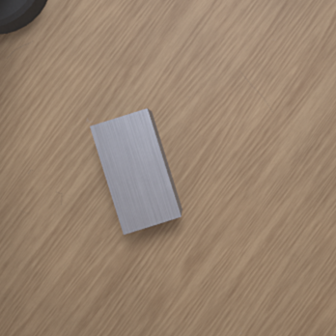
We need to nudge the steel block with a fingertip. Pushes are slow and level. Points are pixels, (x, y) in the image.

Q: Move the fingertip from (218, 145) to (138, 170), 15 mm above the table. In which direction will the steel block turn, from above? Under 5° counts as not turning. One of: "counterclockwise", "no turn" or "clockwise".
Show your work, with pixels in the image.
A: In the image, it goes mostly left.
The center of mass is at (138, 169).
The push's line passes through the center of mass.
Pushing left, through the center of mass, slides it with almost no turn.
Answer: no turn
